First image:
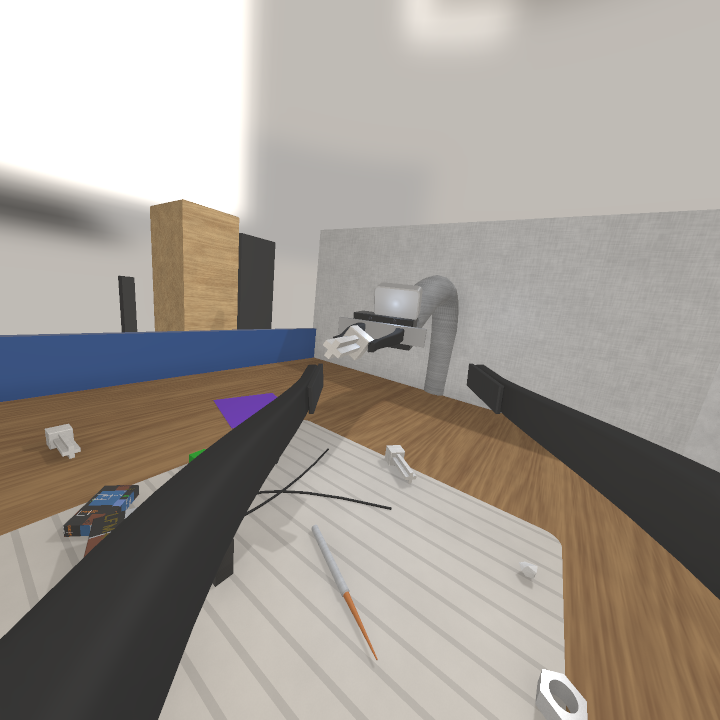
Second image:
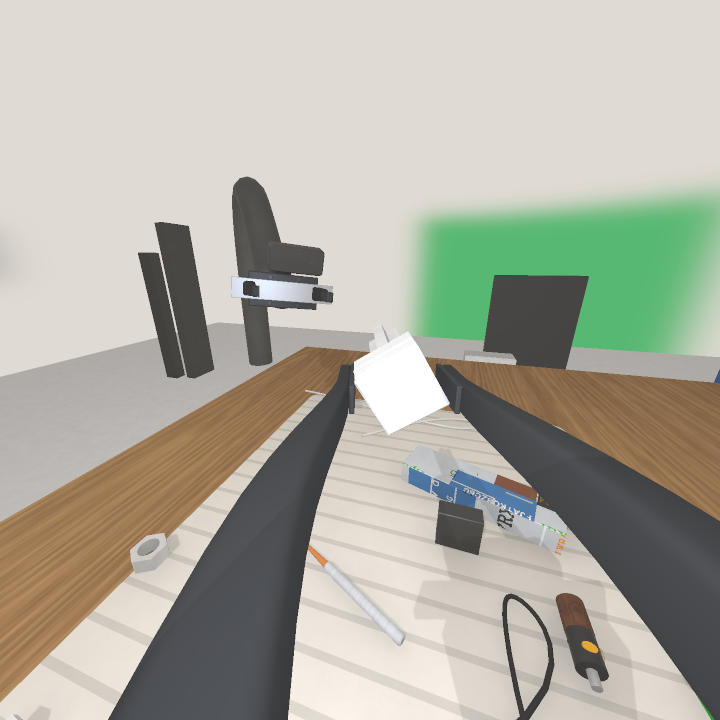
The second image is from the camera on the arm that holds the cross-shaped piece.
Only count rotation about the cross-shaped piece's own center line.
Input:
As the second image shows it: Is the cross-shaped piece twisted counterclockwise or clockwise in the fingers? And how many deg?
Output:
31° counterclockwise

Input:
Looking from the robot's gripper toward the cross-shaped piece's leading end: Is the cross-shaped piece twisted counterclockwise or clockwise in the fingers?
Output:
Counterclockwise
